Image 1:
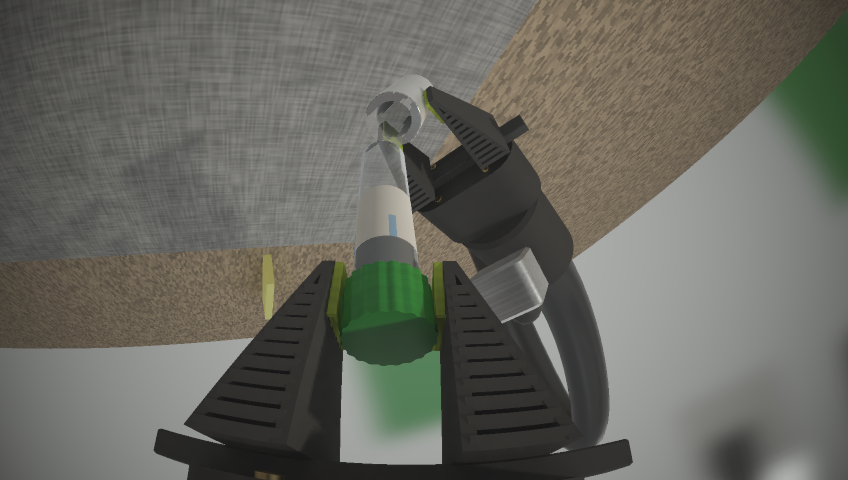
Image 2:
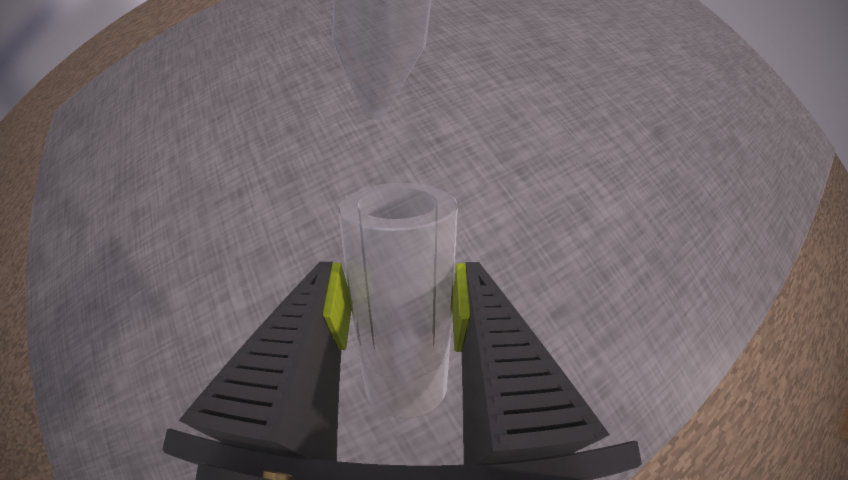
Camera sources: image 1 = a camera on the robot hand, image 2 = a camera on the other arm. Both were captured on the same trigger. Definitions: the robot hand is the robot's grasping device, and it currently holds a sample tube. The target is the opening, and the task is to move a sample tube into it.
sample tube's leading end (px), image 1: [383, 144]
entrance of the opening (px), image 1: [392, 119]
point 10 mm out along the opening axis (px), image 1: [388, 124]
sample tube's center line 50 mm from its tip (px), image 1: [384, 209]
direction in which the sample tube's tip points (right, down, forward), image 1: [-0.10, -0.64, 0.76]
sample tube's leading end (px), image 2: [374, 116]
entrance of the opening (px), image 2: [397, 202]
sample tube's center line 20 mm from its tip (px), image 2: [381, 17]
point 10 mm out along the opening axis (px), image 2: [396, 160]
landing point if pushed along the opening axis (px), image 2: [378, 210]
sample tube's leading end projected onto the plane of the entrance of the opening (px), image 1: [393, 131]

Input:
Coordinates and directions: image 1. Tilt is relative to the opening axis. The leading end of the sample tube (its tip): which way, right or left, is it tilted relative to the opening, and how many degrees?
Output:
Left, 13°

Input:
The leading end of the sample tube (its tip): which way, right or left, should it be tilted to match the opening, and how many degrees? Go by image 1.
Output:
Right, 13°

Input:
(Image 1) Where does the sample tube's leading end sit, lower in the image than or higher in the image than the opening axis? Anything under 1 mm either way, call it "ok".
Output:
lower

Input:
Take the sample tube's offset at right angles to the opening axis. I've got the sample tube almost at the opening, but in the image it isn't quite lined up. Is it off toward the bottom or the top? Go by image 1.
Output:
bottom

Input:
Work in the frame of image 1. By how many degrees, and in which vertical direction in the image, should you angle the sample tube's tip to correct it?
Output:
6° down

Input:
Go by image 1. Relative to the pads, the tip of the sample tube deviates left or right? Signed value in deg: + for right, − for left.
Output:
-5
